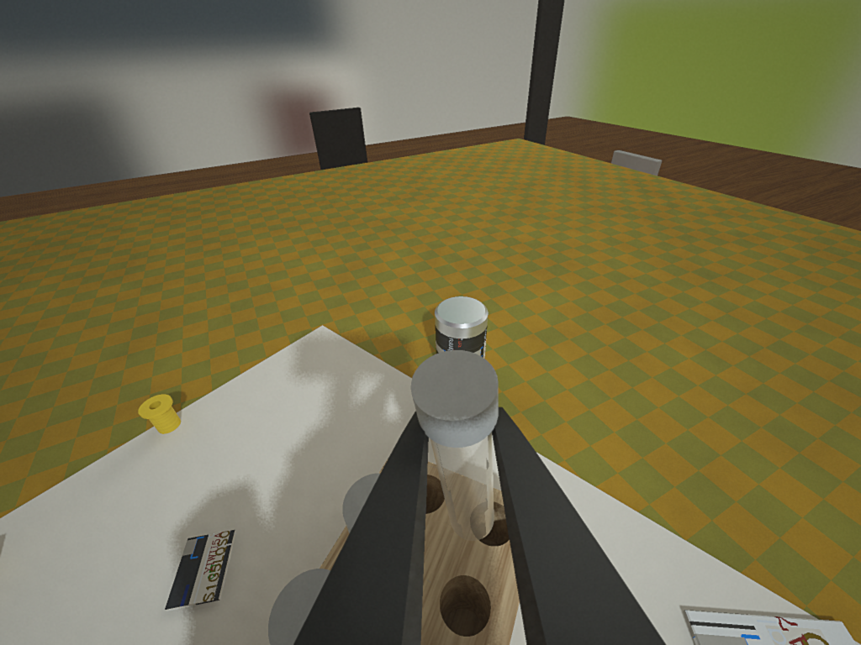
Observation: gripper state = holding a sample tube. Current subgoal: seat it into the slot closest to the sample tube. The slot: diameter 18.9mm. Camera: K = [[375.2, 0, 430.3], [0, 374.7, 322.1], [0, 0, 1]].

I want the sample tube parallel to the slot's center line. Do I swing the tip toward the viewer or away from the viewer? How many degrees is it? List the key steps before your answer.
Tip at (471, 517)
50 mm back along its center line: (463, 456)
If it were straight, that would be at (476, 440)
The difference has a component of 17.1 px toward the viewer
At about 2.79 px/mm, that's 17.1 / 2.79 = 6.1 mm
Its rear end leans asin(6.1 / 50) = 7° that way, so its tip points away from the viewer
=> Toward, 7°
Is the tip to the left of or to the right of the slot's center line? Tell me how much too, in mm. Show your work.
Tip at (471, 517), slot at (491, 522)
Gap along the axis ≈ 15.4 mm
Pushed straight in, it lands at (470, 535)
Its miss has a component of 20.1 px to the left
Scale that way ≈ 2.4 px/mm
Offset = 20.1 / 2.4 = 8.4 mm
=> Left, 8.4 mm
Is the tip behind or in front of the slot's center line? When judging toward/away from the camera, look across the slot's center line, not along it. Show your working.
Tip at (471, 517), slot at (491, 522)
Gap along the axis ≈ 15.4 mm
Pushed straight in, it lands at (470, 535)
Its miss has a component of 16.4 px toward the viewer
Scale that way ≈ 2.41 px/mm
Offset = 16.4 / 2.41 = 6.8 mm
=> In front
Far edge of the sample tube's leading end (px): (474, 497)
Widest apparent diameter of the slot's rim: 47 px
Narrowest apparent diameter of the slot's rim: 42 px
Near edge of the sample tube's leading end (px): (469, 538)
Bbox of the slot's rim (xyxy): [469, 501, 514, 546]
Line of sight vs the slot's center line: 25°
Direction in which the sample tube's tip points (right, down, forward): [0.12, 0.72, 0.68]
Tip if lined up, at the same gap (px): (494, 504)
